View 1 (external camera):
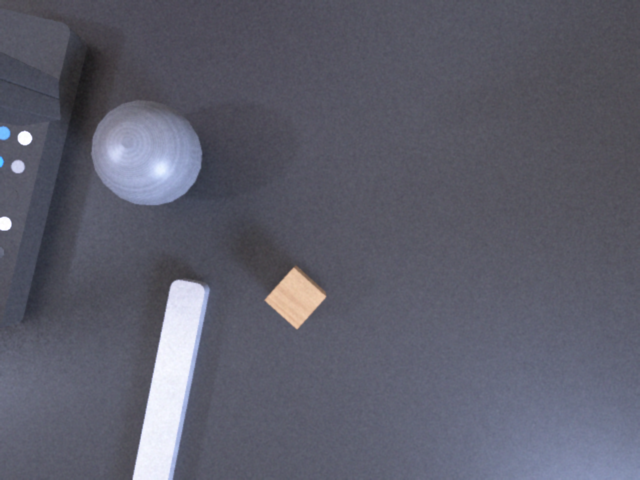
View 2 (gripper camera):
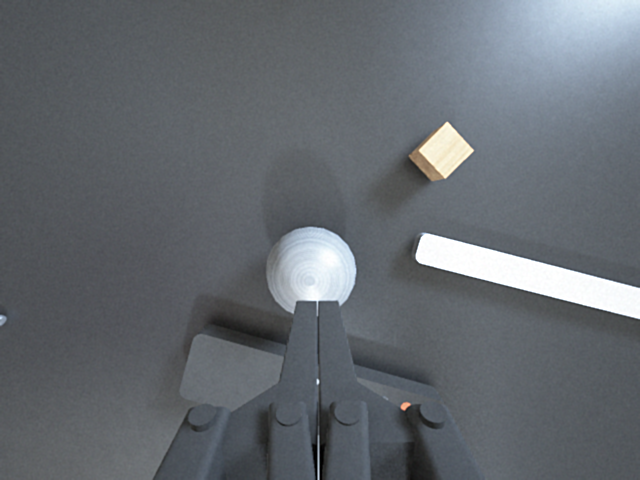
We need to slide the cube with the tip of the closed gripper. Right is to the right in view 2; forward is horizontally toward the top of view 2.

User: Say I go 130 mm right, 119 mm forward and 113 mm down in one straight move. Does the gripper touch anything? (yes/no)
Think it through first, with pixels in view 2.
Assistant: Path of the gripper's tip: (317, 322) to (529, 68)
Height above the table: 128 mm to 15 mm
Nothing is in the way.
Answer: no
